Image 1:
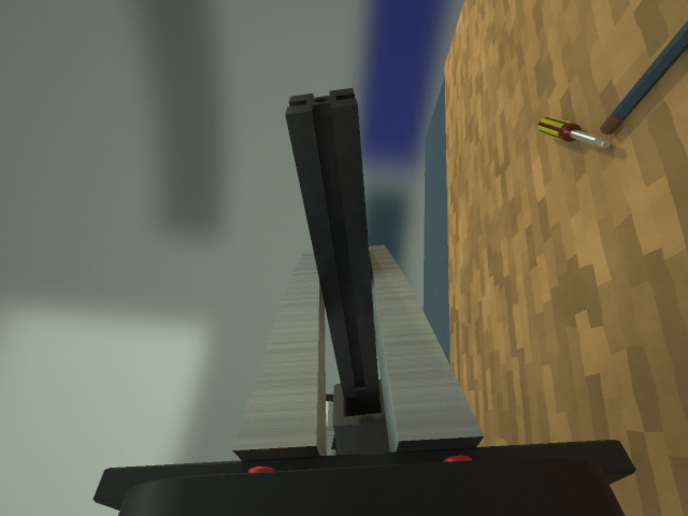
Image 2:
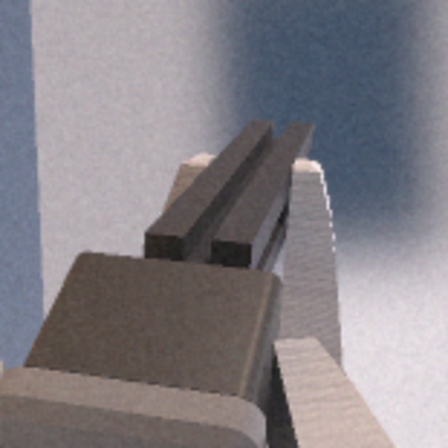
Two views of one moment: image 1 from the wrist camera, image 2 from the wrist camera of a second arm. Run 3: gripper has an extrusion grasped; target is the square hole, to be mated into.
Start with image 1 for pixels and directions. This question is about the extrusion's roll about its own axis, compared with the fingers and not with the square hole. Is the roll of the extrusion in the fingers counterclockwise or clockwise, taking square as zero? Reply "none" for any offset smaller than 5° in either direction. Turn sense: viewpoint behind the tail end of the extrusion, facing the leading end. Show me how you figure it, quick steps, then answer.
Across its leading end, its midline runs from (342, 382) to (377, 378)
Square in the fingers, that would run from (342, 381) to (377, 378)
So it's rolled about 1° counterclockwise
=> none
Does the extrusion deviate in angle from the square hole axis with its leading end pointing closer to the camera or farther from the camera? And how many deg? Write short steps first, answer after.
If it were straight, the extrusion would be seen about 52° from end-on
It's seen about 31° from end-on
Its tail end leans 52 - 31 = 21° closer to the camera, so its leading end points farther from the camera
=> 21° farther
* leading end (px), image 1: (360, 380)
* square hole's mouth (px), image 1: (362, 400)
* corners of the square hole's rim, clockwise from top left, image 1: (345, 390), (378, 387), (382, 411), (345, 415)
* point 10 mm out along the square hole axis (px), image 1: (360, 381)
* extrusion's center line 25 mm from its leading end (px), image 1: (355, 344)
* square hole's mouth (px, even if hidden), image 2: (178, 340)
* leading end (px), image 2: (194, 290)
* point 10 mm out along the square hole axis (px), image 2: (193, 292)
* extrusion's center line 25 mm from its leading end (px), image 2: (222, 243)
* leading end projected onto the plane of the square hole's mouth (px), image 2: (177, 340)
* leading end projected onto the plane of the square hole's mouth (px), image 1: (362, 400)
